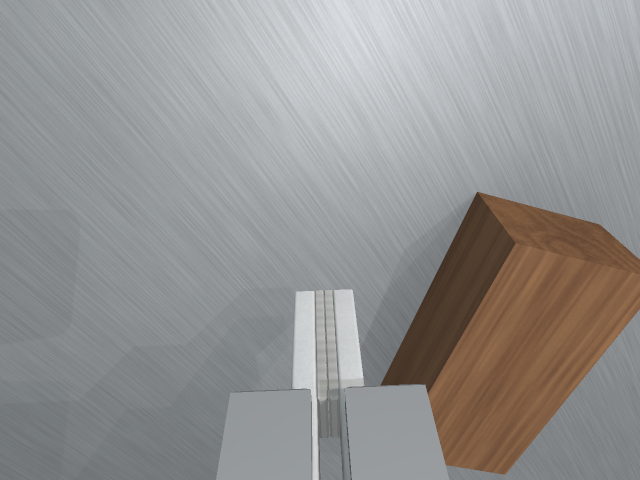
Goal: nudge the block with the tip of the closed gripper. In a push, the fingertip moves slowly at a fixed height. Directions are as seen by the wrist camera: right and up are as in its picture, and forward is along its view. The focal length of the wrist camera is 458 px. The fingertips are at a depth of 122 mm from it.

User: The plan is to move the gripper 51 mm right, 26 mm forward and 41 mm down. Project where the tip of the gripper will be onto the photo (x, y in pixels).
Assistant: (483, 425)

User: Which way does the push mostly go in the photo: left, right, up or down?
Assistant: right

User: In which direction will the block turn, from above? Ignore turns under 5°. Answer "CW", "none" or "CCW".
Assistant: CCW
